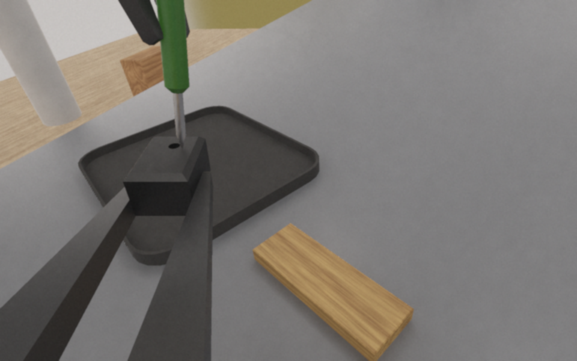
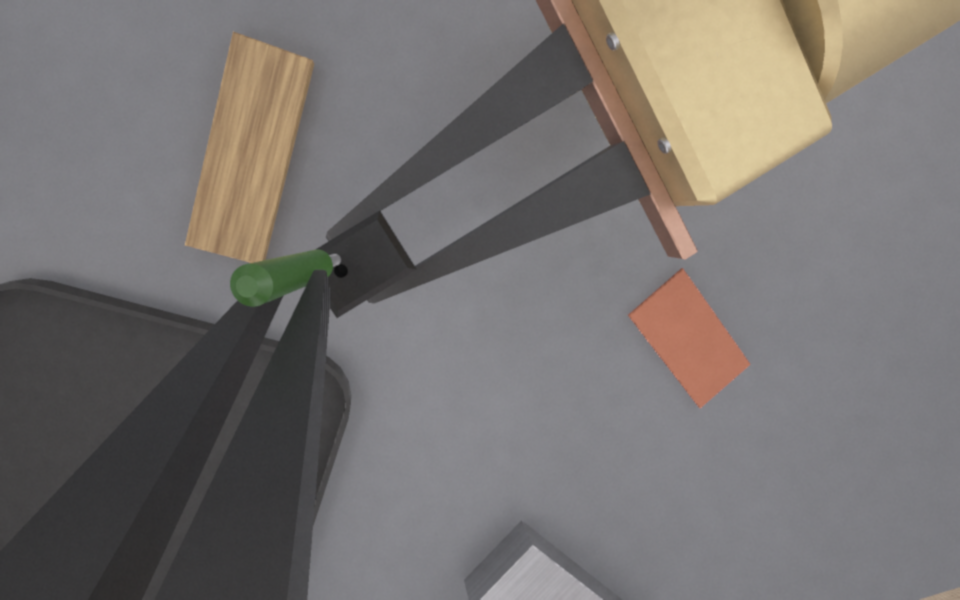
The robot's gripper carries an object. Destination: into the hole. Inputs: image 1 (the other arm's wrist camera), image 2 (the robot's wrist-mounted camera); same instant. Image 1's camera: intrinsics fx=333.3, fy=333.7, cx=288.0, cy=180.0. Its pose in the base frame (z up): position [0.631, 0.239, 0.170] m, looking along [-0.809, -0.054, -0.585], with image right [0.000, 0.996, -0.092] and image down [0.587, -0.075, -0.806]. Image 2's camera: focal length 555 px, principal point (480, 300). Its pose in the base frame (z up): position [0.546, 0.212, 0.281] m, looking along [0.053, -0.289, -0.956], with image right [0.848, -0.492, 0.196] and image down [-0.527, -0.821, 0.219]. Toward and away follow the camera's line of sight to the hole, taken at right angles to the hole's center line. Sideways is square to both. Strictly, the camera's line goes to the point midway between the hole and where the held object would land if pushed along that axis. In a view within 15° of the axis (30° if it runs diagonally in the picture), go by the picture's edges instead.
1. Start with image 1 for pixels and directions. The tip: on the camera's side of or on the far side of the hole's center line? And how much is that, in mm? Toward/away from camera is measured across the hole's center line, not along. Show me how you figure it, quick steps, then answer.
Tip at (182, 147), hole at (174, 145)
Gap along the axis ≈ 0.2 mm
Pushed straight in, it lands at (182, 148)
Its miss has a component of 3.8 px towards the camera
Scale that way ≈ 1.34 px/mm
Offset = 3.8 / 1.34 = 2.8 mm
Answer: Camera's side, 2.8 mm
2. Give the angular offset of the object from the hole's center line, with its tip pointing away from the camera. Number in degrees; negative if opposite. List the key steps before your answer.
Tip at (182, 147)
30 mm back along its center line: (175, 60)
If it were straight, that would be at (163, 63)
The difference has a component of 3.0 px away from the camera
At about 0.94 px/mm, that's 3.0 / 0.94 = 3.2 mm
Its rear end leans asin(3.2 / 30) = 6° that way, so its tip points towards the camera
Answer: -6
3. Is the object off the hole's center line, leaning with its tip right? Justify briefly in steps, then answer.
Tip at (182, 147)
30 mm back along its center line: (175, 60)
If it were straight, that would be at (163, 63)
The difference has a component of 11.9 px right
At about 3.32 px/mm, that's 11.9 / 3.32 = 3.6 mm
Its rear end leans asin(3.6 / 30) = 7° that way, so its tip points left
Answer: No
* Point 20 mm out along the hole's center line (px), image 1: (162, 93)
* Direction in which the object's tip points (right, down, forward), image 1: [-0.07, 0.88, 0.47]
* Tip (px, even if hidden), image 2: (339, 258)
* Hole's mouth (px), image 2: (340, 270)
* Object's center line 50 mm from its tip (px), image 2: (277, 277)
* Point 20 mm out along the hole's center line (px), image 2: (333, 277)
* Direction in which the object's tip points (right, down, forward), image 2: [0.01, -0.15, 0.99]
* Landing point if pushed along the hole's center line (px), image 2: (339, 258)
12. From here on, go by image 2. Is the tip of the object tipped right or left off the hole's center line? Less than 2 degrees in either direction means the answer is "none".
Right
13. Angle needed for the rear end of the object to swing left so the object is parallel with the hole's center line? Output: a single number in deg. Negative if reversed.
-9
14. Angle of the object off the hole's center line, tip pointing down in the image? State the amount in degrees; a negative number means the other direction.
-1
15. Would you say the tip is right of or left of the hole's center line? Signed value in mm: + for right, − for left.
-0.3
